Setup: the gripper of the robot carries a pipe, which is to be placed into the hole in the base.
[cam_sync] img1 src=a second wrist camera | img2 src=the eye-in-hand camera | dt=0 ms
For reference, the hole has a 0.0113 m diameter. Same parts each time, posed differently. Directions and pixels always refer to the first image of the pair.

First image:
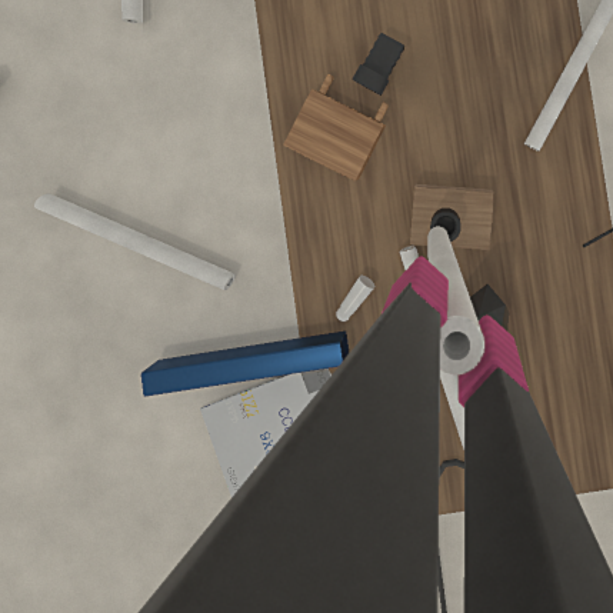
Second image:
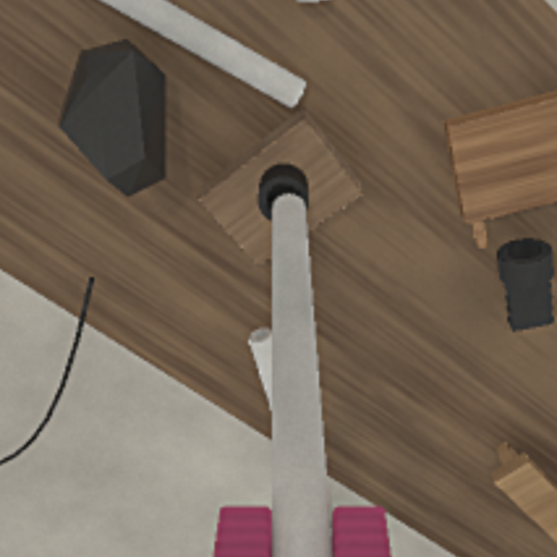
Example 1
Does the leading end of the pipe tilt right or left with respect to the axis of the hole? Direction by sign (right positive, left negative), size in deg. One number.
-3
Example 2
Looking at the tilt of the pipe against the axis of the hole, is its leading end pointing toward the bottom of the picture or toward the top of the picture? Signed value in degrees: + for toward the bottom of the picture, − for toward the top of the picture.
6
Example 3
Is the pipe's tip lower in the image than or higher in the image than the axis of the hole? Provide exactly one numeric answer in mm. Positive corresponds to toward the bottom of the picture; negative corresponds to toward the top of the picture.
1
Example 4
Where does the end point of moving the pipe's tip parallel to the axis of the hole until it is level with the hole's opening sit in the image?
[438, 229]

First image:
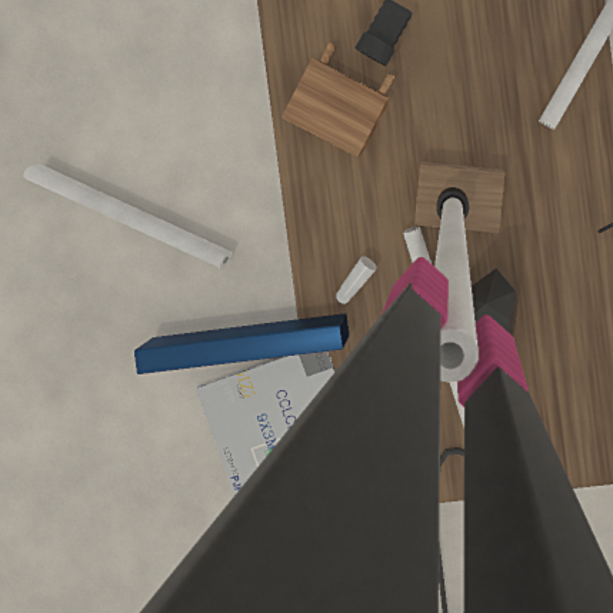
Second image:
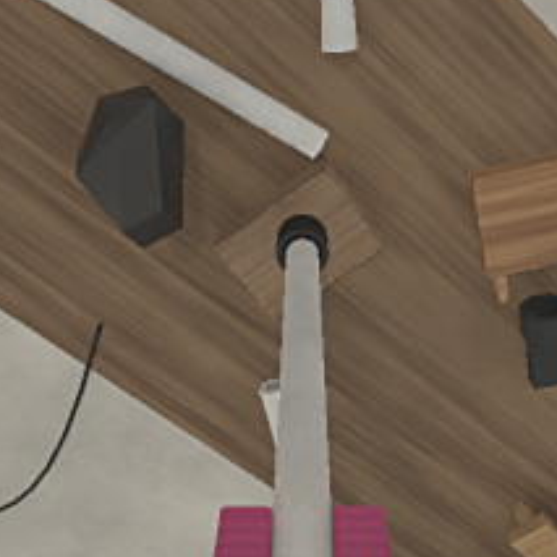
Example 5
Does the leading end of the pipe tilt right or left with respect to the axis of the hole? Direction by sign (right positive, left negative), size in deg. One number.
0
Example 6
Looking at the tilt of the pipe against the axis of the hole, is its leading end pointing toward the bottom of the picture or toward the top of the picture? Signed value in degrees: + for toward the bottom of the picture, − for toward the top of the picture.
0
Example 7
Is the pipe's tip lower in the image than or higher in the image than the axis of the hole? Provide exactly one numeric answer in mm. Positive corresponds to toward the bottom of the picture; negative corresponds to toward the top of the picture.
0
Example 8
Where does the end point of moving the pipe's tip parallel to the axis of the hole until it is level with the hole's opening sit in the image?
[452, 207]

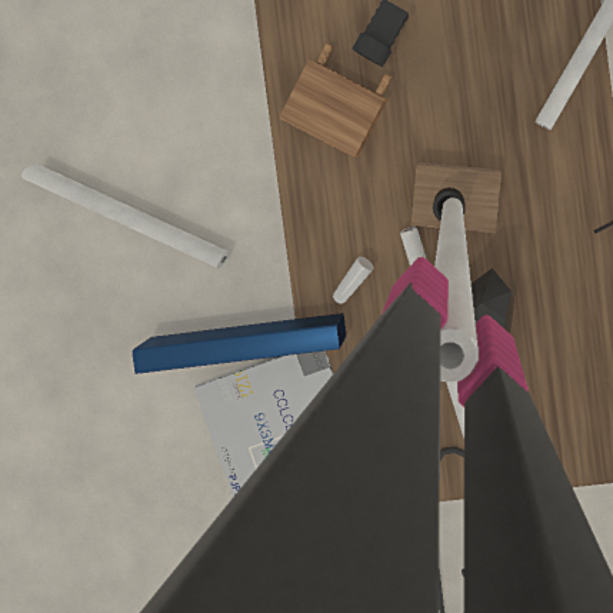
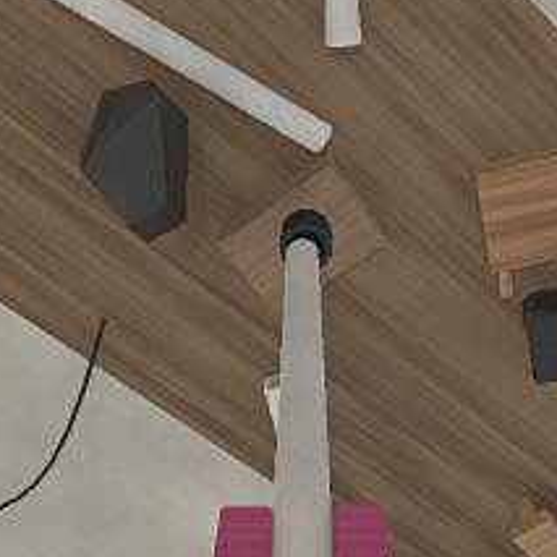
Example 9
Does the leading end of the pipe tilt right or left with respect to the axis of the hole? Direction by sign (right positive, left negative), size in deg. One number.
0
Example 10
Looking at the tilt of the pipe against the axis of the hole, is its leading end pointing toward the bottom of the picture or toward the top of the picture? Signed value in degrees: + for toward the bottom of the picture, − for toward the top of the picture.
0
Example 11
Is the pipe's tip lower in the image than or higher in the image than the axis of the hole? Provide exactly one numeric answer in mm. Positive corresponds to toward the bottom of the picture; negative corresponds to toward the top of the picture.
0
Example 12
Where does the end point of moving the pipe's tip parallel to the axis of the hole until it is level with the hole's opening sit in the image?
[452, 207]
